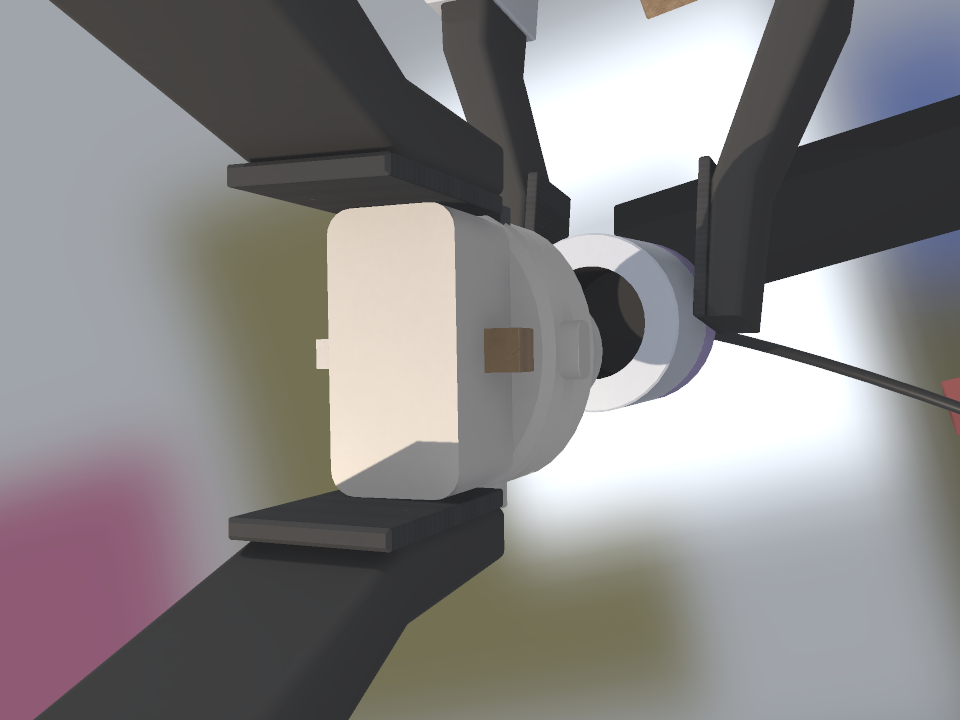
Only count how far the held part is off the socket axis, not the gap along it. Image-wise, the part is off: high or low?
Low
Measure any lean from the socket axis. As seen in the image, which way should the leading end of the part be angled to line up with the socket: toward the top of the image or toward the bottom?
top
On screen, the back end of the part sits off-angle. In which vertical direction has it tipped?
Up
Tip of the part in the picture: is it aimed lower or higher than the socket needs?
lower
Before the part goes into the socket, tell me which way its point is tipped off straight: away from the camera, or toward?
Away
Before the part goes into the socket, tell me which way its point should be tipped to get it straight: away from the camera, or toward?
Toward
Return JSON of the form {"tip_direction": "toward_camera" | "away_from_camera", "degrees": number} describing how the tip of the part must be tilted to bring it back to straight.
{"tip_direction": "toward_camera", "degrees": 5}
